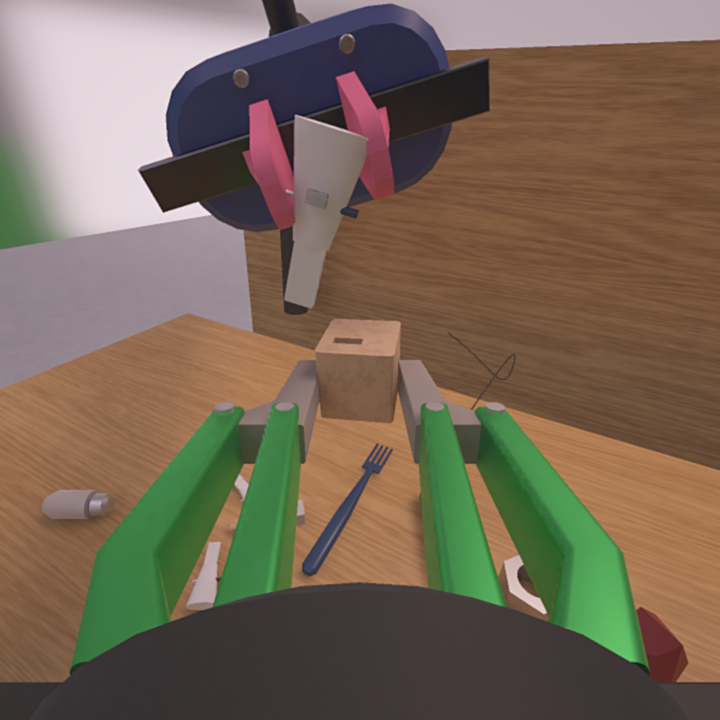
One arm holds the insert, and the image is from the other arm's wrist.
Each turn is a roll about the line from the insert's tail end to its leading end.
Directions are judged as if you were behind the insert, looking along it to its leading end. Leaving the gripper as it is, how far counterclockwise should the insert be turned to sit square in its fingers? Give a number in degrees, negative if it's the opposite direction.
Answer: +15
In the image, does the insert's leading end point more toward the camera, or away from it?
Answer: Away
